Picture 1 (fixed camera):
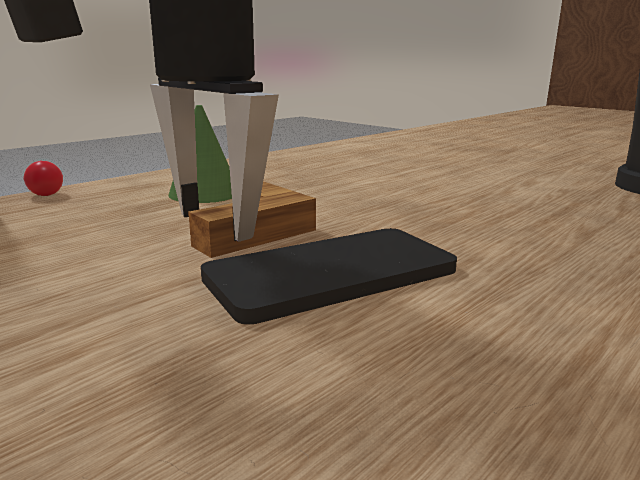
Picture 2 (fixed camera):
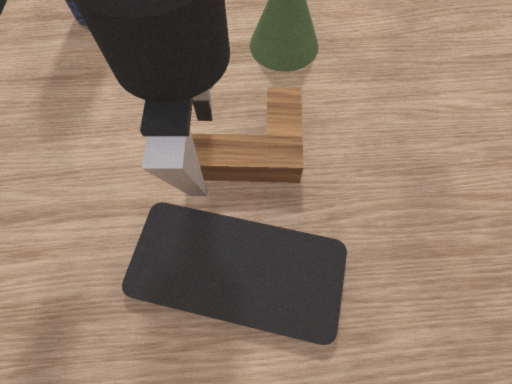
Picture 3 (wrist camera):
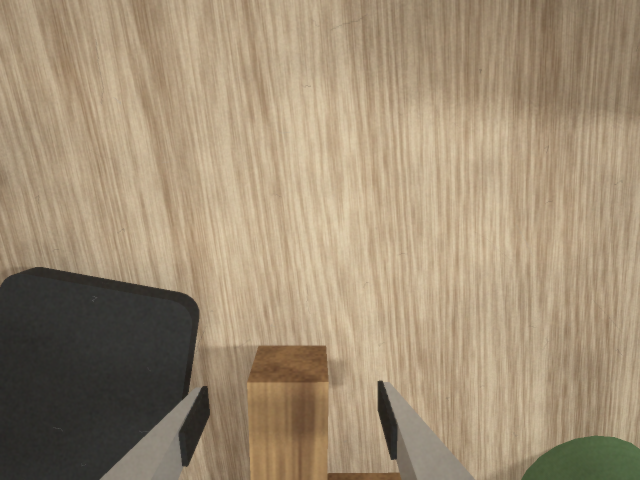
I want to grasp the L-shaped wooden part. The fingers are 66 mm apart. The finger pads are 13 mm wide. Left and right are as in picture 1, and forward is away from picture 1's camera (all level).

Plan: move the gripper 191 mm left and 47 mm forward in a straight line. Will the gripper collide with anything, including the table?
Yes
